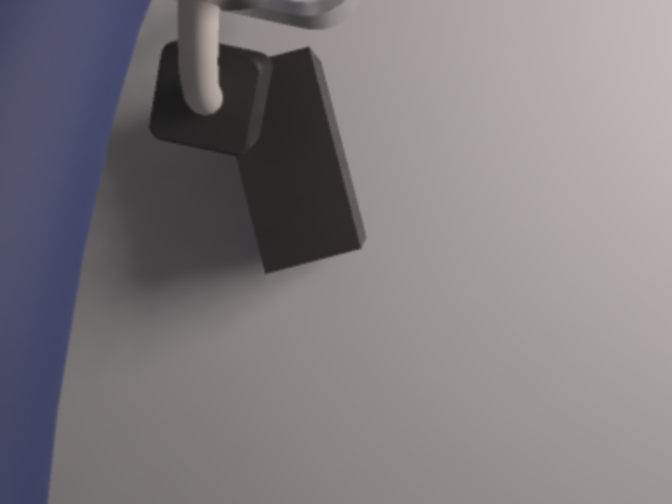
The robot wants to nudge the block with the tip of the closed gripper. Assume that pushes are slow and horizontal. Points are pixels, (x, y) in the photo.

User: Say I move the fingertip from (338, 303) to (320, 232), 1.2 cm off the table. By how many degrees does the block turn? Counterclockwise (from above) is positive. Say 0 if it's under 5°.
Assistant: 0
